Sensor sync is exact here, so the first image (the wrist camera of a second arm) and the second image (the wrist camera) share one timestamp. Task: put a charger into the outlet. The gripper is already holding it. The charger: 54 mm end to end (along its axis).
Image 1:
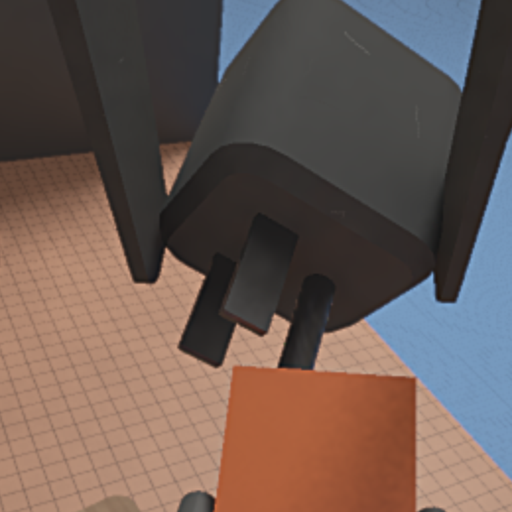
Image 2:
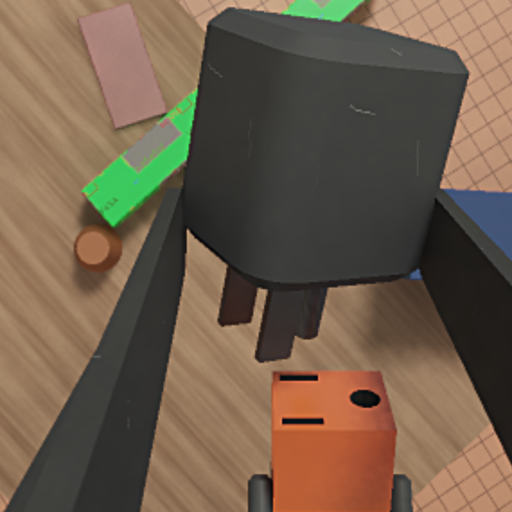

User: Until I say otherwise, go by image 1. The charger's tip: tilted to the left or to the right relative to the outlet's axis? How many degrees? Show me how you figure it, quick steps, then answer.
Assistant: Tip at (253, 360)
50 mm back along its center line: (338, 100)
If it were straight, that would be at (285, 81)
The difference has a component of 53.5 px to the right
At about 6.16 px/mm, that's 53.5 / 6.16 = 8.7 mm
Its back end leans asin(8.7 / 50) = 10° that way, so its tip points to the left
Answer: 10 degrees left
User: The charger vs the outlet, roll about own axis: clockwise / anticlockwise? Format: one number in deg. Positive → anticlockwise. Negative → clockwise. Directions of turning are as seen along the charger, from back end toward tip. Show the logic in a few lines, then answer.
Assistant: Across its tip, its midline runs from (198, 332) to (306, 388)
Matched to the outlet, that would run from (193, 347) to (315, 374)
So it's rolled about 31° anticlockwise
Answer: 31
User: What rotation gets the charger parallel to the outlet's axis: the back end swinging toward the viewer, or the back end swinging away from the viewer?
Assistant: toward
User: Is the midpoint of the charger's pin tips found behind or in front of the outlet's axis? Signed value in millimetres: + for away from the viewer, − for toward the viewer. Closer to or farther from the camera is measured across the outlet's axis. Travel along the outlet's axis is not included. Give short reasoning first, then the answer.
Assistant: Image 1: tip at (253, 360), outlet at (322, 403)
Image 2: tip at (277, 338), outlet at (330, 398)
Let g be the gap along the axis, d the offset away from image 1's camera, and s the offset to the right in image 1
s ≈ -8.8 mm
In image 1 it looks 4.9 mm out along the axis: 0.92 g - 0.4 d - 0.02 s = 4.9
In image 2 it looks 9.7 mm out along the axis: 0.82 g + 0.56 d + 0.09 s = 9.7
Solving: g = 8.1 mm, d = 6.9 mm
Answer: 6.9
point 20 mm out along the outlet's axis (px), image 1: (331, 260)
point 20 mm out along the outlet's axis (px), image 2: (335, 294)
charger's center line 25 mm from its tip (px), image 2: (304, 204)
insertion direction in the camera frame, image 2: [0.00, 0.92, 0.38]
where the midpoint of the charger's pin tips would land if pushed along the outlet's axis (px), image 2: (276, 377)
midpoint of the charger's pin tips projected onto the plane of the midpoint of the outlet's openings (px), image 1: (247, 420)
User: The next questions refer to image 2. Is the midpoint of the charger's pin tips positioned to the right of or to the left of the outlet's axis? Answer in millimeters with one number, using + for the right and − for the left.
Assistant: -9.6
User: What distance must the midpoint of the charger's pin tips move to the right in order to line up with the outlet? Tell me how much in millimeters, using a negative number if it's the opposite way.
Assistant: 9.6
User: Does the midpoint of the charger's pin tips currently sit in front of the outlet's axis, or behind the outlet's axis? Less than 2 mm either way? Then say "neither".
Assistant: behind
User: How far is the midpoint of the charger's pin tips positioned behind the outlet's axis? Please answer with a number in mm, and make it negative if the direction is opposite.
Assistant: 5.7
